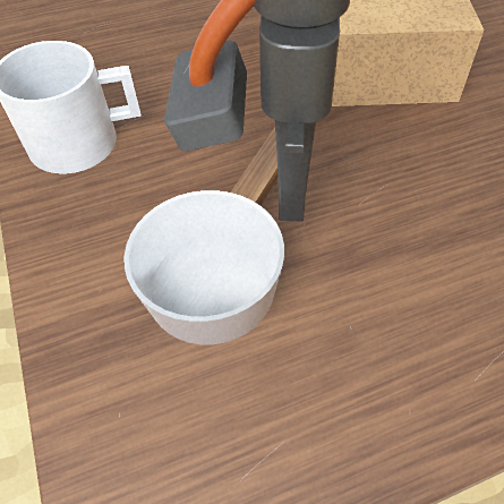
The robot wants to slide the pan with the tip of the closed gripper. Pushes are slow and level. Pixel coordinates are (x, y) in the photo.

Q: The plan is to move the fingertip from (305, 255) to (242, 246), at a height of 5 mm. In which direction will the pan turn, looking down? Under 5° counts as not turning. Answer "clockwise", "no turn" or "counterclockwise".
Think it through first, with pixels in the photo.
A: In the photo, it goes mostly left.
The center of mass is at (214, 264). Projected to the push's height, it's at (215, 275).
The push's line passes above the center of mass.
Pushing left, above the center of mass, turns it counterclockwise.
Answer: counterclockwise
